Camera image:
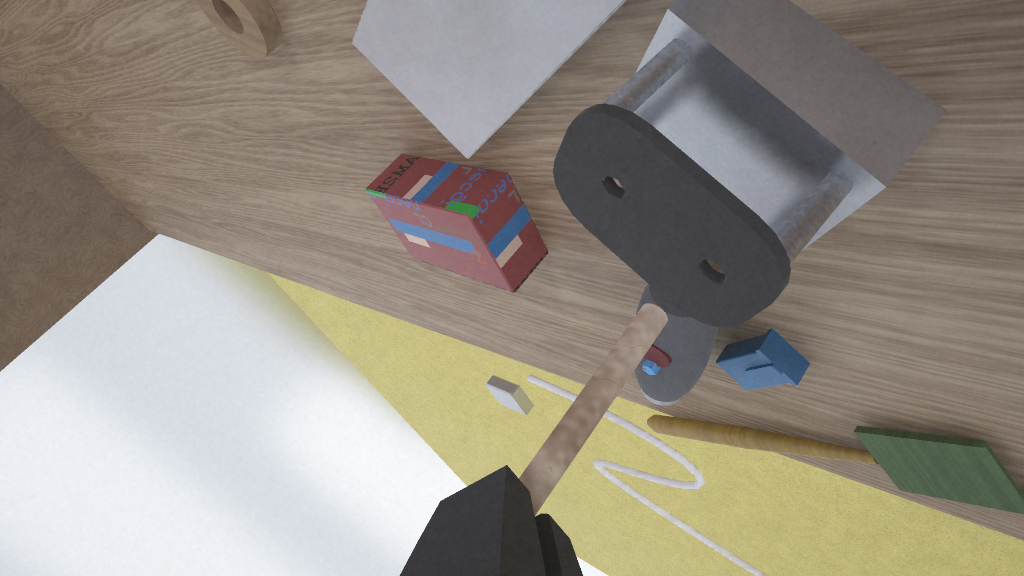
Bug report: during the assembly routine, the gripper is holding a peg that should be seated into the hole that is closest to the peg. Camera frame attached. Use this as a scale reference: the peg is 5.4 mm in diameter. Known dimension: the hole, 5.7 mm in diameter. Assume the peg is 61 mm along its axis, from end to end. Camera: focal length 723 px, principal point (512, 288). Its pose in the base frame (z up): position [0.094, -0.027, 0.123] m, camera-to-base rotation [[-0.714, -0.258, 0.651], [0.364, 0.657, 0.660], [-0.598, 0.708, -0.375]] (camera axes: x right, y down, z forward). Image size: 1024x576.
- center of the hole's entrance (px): (711, 272)
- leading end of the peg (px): (657, 310)
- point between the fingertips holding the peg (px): (506, 515)
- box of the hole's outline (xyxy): [698, 260, 724, 283]
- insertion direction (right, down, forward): [0.66, -0.65, 0.37]
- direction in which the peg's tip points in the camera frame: [0.57, -0.66, 0.49]
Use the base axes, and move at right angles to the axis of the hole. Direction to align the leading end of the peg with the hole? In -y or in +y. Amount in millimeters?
-y, 0.9 mm
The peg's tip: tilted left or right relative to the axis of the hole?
left
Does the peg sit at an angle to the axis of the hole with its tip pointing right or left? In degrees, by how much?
left, 5 degrees
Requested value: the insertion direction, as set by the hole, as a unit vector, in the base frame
[-0.07, 0.05, -1.00]
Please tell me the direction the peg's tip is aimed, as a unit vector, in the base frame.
[0.08, 0.10, -0.99]
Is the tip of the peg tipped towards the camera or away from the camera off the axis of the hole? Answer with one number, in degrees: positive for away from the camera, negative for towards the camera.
7
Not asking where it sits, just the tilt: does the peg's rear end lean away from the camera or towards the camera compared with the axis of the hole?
towards
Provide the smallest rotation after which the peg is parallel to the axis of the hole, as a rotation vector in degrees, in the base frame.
[-2, 8, 1]
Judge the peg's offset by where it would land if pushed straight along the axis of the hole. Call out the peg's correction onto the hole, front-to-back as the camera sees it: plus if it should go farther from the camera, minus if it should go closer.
-3.1 mm
